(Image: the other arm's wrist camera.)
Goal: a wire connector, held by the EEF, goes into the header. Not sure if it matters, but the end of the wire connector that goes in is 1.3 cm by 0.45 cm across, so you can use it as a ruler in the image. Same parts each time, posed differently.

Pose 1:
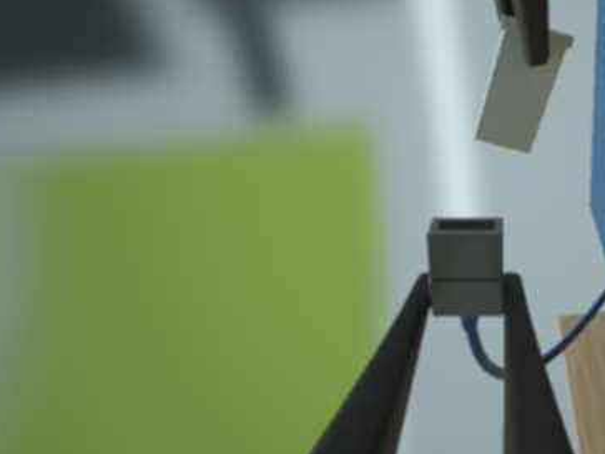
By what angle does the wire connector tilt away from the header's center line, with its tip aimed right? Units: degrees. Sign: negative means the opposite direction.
-16

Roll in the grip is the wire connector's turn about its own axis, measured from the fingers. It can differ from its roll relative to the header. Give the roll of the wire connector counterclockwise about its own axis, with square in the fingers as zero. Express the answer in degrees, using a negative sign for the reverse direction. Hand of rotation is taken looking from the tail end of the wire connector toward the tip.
-11

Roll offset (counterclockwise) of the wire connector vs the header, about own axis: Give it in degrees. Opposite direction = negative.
0

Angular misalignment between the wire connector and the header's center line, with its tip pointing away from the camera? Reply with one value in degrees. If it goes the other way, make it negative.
7
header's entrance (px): [466, 225]
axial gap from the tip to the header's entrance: 0.0205 m

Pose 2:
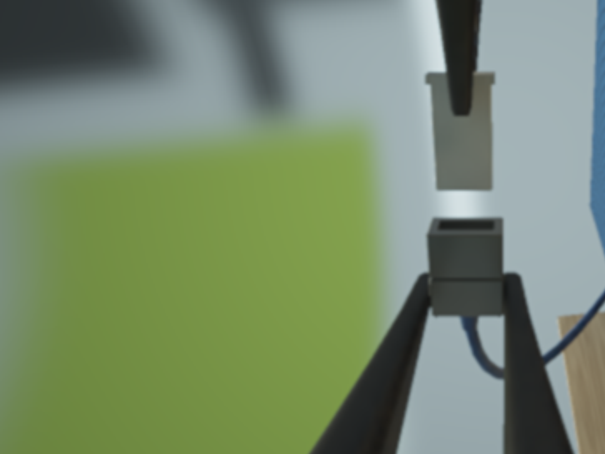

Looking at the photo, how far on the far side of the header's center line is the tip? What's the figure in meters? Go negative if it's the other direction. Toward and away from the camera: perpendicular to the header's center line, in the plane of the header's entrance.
0.0000

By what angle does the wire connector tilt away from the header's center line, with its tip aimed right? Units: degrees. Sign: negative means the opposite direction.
0

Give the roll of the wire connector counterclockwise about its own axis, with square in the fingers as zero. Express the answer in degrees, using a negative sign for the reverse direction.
0

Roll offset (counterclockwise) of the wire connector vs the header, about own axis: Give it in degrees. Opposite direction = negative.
0

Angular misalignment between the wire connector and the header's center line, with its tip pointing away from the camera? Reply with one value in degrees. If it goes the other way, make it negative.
0
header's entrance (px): [466, 225]
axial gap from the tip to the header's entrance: 0.0098 m

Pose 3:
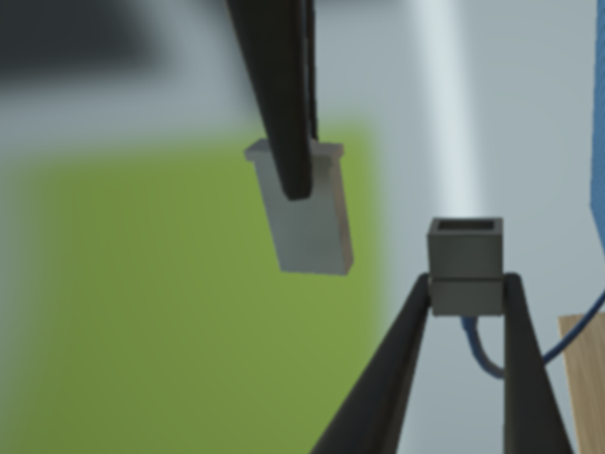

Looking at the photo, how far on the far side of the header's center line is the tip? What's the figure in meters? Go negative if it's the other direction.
-0.0101

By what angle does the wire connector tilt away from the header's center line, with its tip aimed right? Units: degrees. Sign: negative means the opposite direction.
-1

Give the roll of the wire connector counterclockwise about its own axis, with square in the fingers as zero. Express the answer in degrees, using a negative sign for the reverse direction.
-21

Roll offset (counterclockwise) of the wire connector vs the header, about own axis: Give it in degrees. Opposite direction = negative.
-2

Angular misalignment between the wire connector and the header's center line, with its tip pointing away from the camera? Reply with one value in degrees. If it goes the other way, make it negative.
8
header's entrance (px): [466, 225]
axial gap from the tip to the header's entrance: 0.0008 m

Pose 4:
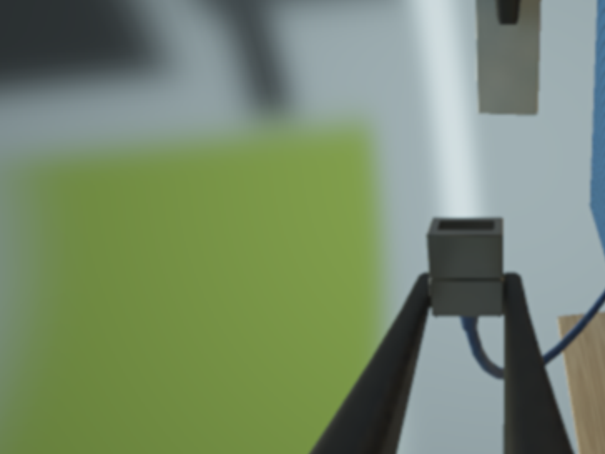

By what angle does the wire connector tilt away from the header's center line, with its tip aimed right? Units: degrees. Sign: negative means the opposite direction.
0

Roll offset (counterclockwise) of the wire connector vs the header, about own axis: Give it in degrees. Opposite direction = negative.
-8

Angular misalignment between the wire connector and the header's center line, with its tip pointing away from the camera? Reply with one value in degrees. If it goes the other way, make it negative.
-1
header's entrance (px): [466, 225]
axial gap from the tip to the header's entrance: 0.0275 m
